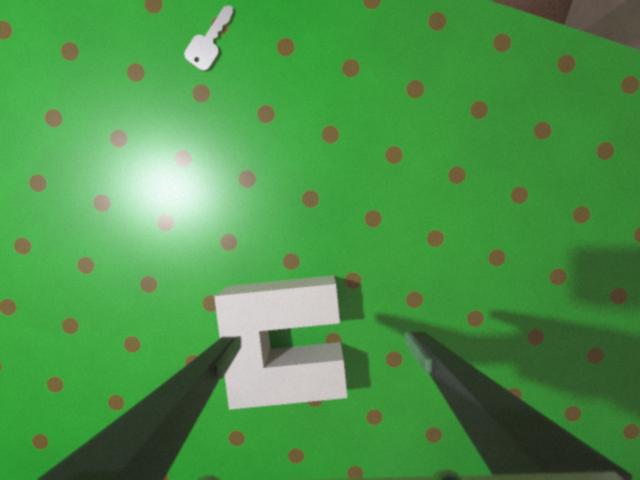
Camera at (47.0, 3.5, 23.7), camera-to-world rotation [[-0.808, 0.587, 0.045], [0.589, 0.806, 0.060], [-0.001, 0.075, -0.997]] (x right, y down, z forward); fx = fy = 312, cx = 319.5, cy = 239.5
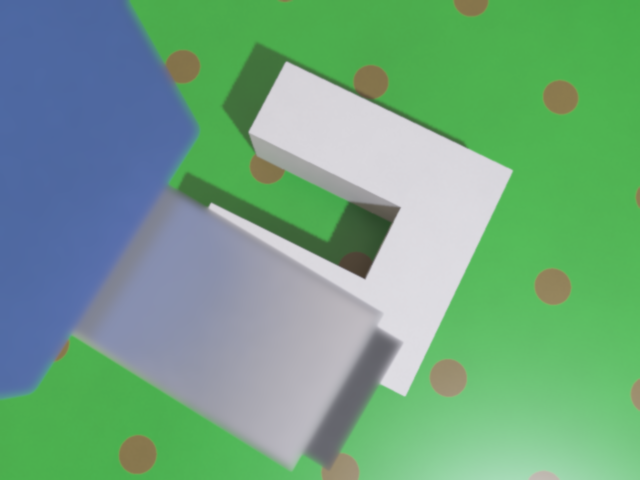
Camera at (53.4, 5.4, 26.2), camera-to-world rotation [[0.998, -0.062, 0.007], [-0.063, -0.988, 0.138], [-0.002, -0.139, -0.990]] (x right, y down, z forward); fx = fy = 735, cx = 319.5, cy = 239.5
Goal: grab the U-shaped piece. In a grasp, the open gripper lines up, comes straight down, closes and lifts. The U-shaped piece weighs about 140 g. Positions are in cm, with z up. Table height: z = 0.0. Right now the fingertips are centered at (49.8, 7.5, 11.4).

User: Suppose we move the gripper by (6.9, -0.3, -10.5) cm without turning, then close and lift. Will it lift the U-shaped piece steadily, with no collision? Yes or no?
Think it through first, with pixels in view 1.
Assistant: Open fingertips: (201, 335) and (289, 333)
Their height above the table: 0.9 cm
Way in: clear.
The fingers overlap it by 2.1 cm from their tips.
Width at the pads: 2.6 cm
Once gripped, the pads press on it about 5° from head-on.
Weight: about 140 g
Center of mass: (279, 339), 2.6 cm horizontally from the middle of where it's gripped
The pads can hold that.
Answer: Yes

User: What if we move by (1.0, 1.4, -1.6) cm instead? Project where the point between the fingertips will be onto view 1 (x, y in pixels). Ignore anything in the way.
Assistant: (322, 362)

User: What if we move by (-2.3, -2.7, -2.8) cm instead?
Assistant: (329, 245)

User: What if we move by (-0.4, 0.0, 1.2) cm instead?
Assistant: (333, 345)

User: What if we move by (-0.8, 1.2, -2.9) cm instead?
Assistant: (350, 327)

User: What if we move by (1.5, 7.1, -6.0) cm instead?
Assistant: (371, 406)

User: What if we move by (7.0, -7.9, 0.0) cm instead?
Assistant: (64, 284)

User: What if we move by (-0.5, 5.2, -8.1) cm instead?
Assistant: (373, 348)

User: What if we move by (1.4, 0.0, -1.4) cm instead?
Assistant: (297, 344)
